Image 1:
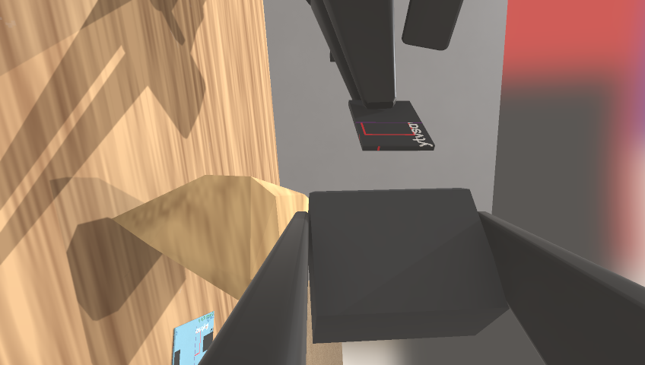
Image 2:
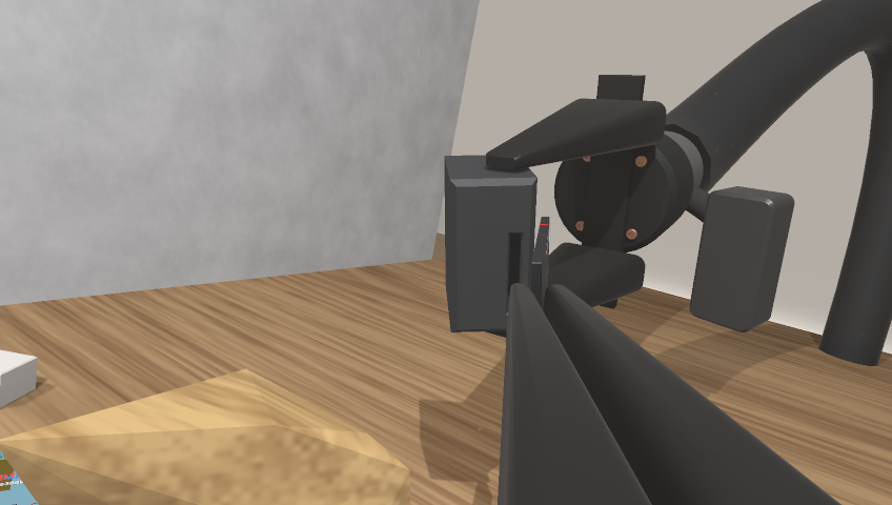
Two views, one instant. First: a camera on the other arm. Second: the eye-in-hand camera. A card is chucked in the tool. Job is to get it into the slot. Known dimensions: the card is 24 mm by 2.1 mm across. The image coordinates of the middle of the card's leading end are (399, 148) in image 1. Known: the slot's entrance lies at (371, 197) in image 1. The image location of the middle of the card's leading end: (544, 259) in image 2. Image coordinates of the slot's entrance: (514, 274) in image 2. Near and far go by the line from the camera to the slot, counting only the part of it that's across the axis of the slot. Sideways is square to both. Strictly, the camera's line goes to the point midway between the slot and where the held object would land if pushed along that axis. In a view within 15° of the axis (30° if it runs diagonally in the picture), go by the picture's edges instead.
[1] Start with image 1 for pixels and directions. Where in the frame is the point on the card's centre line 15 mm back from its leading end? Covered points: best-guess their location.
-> (388, 124)
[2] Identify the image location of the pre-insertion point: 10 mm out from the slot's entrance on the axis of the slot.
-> (366, 171)
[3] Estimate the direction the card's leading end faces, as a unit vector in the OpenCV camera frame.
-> [0.08, 0.62, -0.78]
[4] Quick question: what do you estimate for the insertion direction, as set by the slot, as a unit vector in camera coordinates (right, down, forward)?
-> [0.06, 0.80, -0.59]
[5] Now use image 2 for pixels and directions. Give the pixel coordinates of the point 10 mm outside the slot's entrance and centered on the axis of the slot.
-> (520, 288)
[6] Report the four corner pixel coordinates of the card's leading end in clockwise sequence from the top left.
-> (541, 216), (549, 216), (547, 301), (539, 300)
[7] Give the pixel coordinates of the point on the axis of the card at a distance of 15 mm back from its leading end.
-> (541, 282)
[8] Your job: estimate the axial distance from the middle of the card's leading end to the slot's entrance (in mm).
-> 15.5
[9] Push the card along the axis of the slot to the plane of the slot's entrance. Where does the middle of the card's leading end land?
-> (533, 240)
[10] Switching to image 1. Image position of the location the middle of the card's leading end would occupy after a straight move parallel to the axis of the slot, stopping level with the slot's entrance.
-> (408, 187)
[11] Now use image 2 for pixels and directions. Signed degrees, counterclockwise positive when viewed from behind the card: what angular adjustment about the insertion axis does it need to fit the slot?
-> -2
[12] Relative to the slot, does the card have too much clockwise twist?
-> No.
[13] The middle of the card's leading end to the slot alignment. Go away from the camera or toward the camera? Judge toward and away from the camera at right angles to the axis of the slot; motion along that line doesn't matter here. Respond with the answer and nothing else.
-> away
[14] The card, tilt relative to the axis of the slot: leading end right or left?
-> right
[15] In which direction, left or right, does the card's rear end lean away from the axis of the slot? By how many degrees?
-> 14° left
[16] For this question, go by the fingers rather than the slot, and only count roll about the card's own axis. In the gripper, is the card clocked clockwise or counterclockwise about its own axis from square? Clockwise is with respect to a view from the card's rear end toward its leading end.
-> counterclockwise
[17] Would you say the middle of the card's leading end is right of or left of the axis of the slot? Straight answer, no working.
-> right
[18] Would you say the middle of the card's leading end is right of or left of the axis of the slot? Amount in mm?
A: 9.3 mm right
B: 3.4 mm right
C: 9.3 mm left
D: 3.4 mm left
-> A
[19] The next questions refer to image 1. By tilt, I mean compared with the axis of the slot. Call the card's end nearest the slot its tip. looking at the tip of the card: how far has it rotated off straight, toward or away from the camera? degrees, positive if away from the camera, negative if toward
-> -14°
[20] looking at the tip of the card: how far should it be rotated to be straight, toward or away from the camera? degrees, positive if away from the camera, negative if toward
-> +14°
